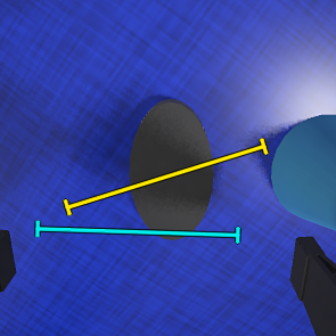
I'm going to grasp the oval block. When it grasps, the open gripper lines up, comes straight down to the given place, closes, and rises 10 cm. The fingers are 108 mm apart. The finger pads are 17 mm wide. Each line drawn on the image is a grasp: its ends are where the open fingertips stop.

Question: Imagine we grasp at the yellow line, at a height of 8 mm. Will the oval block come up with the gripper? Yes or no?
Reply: Yes
